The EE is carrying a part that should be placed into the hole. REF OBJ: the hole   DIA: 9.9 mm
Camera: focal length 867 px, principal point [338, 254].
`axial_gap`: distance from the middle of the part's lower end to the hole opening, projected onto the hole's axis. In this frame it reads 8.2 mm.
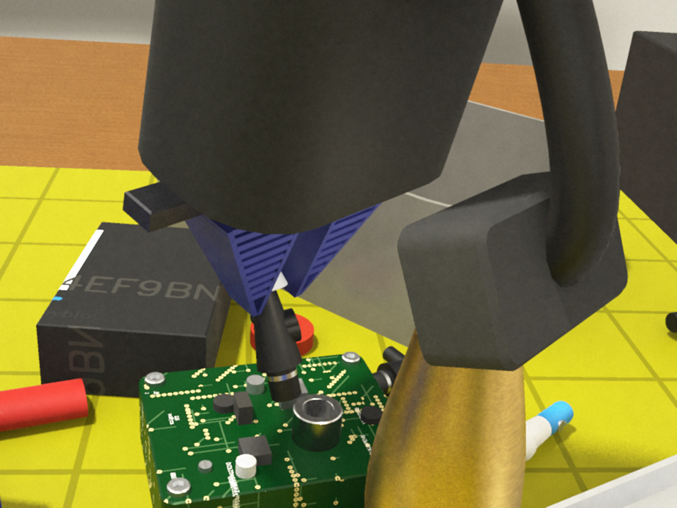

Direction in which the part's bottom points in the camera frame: [0.20, 0.97, 0.15]

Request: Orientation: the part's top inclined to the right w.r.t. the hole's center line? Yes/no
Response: No
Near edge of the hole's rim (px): [317, 417]
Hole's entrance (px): [318, 407]

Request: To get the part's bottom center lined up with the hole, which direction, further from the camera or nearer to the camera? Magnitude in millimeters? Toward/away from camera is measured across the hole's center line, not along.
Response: 7 mm further

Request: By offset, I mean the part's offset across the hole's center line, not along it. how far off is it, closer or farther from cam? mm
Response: closer, 7 mm
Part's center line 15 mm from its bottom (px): [276, 350]
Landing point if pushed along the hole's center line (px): [285, 418]
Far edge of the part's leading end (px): [288, 392]

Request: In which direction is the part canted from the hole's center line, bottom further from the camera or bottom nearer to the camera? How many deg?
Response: 17° nearer

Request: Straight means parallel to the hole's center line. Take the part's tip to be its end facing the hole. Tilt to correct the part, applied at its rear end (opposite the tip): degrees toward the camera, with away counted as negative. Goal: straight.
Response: 17°

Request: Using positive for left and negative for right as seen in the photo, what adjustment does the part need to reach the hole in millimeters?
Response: -10 mm
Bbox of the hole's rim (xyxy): [302, 398, 333, 417]
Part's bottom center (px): [286, 396]
